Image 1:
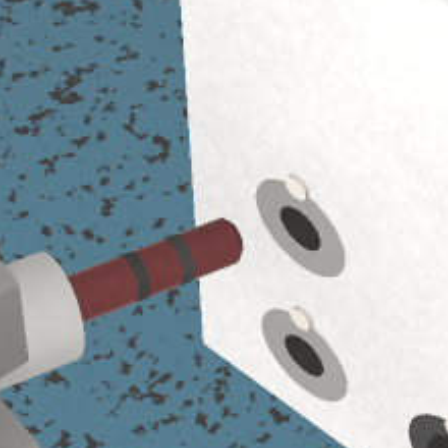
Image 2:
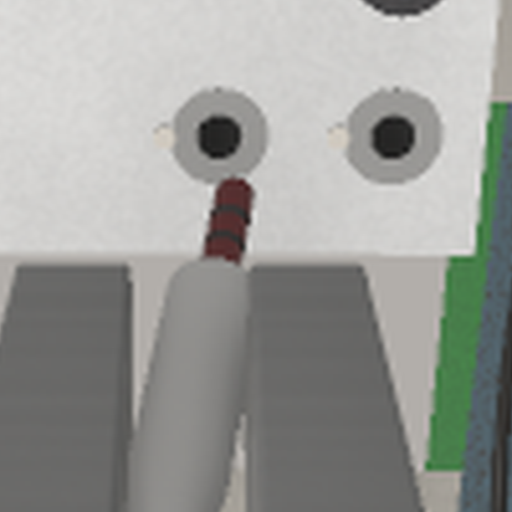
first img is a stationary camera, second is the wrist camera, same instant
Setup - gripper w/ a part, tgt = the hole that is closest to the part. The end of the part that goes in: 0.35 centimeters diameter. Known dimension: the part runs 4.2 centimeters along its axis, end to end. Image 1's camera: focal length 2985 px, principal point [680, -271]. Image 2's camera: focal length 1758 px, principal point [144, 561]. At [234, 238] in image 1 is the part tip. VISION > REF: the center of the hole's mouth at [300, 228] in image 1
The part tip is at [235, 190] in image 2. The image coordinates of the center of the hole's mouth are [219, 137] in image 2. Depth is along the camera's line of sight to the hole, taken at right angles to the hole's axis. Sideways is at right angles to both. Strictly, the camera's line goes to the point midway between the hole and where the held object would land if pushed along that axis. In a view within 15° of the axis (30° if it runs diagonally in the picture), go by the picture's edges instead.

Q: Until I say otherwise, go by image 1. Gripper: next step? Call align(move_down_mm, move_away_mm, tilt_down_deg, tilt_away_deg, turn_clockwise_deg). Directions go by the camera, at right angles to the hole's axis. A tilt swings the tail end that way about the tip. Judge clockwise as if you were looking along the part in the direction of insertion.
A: align(2.6, -3.2, 19, -1, 0)
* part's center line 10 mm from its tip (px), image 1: [109, 286]
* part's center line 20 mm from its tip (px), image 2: [204, 344]
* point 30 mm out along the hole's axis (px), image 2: [223, 272]
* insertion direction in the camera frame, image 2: [0.03, -0.54, 0.84]
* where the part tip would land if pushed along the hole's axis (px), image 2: [235, 178]
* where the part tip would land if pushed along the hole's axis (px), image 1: [262, 214]
